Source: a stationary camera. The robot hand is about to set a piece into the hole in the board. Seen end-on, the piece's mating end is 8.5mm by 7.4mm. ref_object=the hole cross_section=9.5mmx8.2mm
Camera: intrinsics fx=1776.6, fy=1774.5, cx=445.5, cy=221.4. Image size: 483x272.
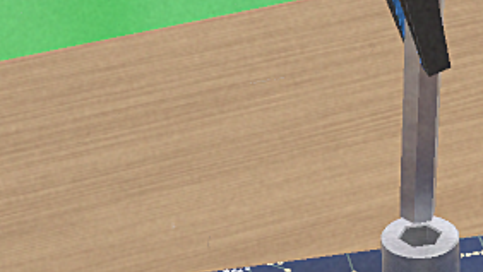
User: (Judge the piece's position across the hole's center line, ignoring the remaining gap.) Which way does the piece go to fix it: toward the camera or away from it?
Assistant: Toward the camera, 3.0 mm.
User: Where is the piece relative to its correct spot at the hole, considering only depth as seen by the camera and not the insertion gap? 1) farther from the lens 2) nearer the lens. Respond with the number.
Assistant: 1
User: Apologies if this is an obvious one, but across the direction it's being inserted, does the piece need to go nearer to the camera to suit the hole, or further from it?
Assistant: nearer
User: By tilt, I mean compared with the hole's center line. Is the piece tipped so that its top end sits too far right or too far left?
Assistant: right
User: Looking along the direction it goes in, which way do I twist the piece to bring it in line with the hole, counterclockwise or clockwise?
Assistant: Twist it 7° clockwise.
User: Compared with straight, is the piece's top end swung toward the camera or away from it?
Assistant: The top end is swung toward the camera.
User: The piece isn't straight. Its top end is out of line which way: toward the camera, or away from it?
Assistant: toward
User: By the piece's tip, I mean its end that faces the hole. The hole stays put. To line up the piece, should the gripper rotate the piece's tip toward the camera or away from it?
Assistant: Rotate the tip 3° toward the camera.
